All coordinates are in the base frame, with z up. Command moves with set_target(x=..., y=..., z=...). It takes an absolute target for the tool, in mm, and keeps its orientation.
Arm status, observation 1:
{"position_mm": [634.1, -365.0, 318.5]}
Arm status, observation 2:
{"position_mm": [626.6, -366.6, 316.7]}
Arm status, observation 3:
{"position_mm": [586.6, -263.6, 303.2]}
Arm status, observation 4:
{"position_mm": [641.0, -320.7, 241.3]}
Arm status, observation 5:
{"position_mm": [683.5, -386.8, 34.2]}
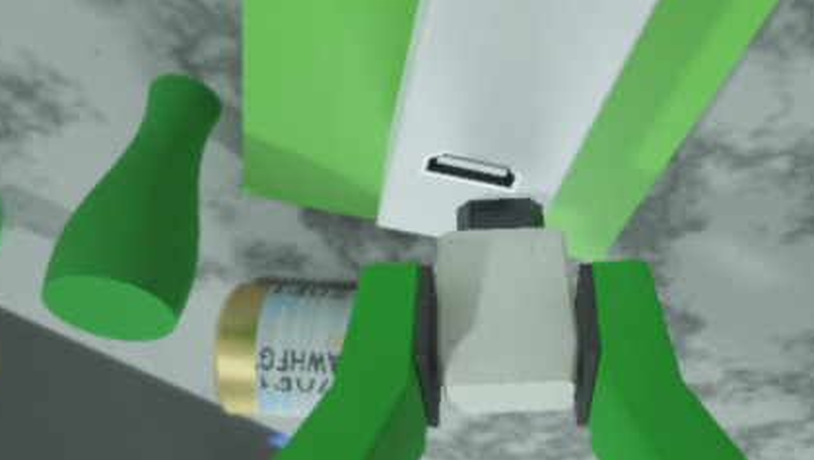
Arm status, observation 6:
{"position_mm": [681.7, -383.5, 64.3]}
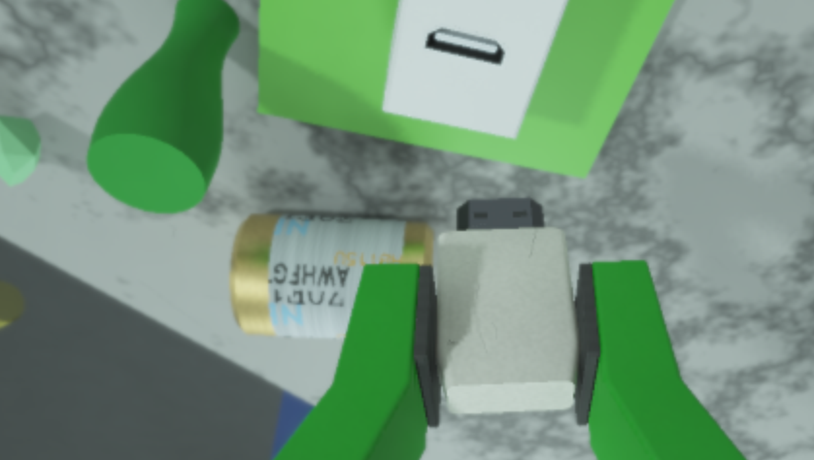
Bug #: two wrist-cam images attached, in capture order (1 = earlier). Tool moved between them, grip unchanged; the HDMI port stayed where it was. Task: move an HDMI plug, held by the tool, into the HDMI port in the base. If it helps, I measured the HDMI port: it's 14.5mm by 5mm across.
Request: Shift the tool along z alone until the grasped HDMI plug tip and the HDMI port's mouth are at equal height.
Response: set_target(x=681.7, y=-383.5, z=30.8)
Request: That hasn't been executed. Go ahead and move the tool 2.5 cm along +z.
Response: set_target(x=681.7, y=-383.5, z=89.3)
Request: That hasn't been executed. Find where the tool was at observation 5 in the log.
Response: [683.5, -386.8, 34.2]
